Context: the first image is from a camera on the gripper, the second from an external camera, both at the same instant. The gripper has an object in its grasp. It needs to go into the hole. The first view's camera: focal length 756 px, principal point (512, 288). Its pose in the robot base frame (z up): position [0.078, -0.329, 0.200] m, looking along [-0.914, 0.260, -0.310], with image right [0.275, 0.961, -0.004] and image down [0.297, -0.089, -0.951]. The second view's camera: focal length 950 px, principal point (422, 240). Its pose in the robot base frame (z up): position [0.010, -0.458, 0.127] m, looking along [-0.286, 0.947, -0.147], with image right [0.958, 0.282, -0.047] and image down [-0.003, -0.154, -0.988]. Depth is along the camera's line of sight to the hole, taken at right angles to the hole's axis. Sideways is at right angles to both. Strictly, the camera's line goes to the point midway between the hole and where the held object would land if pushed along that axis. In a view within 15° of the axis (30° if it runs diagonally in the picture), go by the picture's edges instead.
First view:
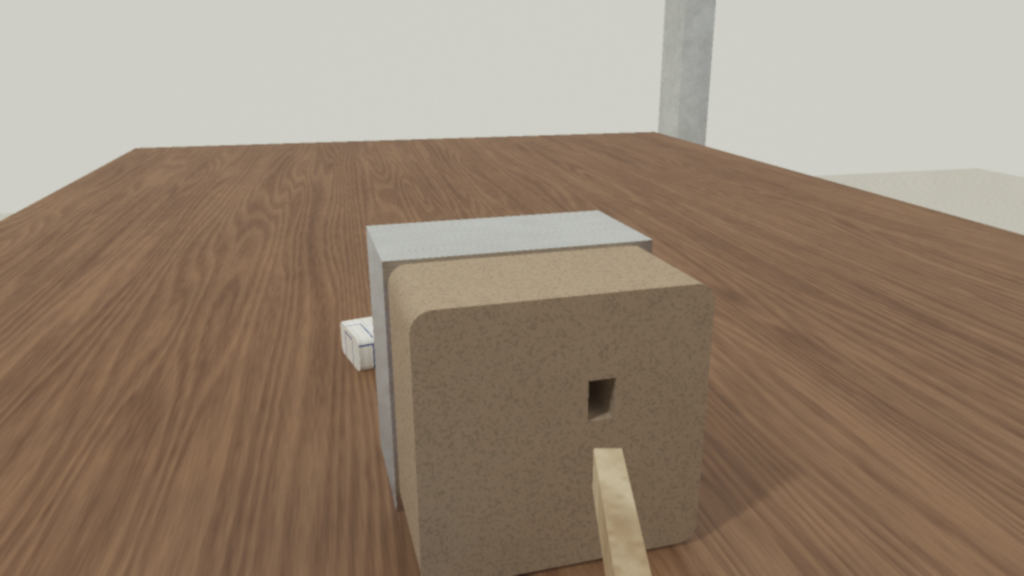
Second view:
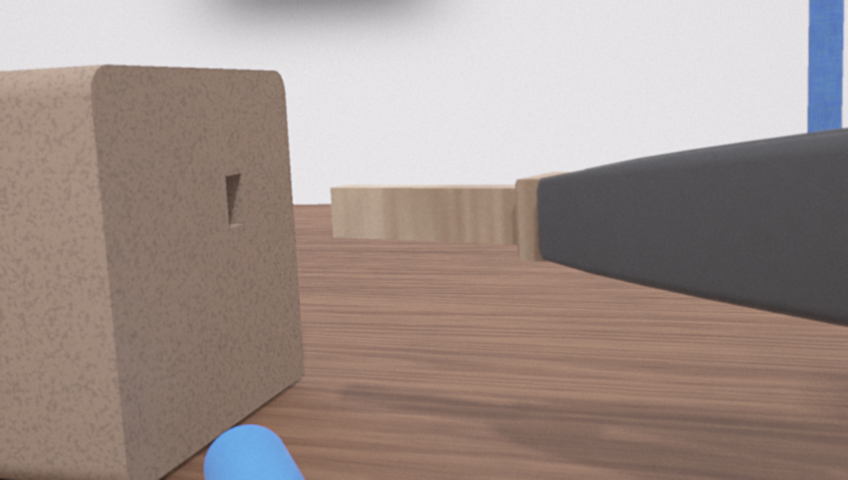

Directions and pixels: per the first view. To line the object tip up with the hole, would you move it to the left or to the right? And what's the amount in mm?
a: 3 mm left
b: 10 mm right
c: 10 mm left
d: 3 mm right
b

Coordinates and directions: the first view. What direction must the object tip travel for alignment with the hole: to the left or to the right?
right

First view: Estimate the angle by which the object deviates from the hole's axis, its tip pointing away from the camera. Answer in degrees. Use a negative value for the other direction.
11

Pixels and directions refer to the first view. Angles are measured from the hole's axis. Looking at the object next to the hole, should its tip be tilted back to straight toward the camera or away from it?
Its tip should be tilted back toward the camera.

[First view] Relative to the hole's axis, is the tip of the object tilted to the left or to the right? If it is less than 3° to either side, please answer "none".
right

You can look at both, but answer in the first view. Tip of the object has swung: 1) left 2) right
2
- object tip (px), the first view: (607, 468)
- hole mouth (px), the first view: (601, 399)
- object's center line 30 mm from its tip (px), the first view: (622, 548)
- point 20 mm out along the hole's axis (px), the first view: (631, 433)
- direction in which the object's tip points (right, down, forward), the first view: [0.02, -0.30, 0.95]
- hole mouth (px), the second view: (235, 200)
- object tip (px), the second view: (340, 210)
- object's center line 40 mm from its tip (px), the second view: (500, 214)
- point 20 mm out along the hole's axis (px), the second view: (312, 199)
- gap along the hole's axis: 32 mm
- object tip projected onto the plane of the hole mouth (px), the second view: (211, 212)
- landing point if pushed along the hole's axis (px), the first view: (562, 409)

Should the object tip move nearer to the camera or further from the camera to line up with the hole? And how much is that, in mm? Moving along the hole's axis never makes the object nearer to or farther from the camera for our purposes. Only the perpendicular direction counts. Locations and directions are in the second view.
further, 11 mm

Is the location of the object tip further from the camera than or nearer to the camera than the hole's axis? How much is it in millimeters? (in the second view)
nearer, 11 mm

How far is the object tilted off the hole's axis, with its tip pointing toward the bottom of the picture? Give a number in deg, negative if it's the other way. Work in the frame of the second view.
-1

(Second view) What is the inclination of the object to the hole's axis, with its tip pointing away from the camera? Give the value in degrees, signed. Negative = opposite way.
17

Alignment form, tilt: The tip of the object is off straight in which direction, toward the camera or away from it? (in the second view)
The tip is off straight by 17° away from the camera.
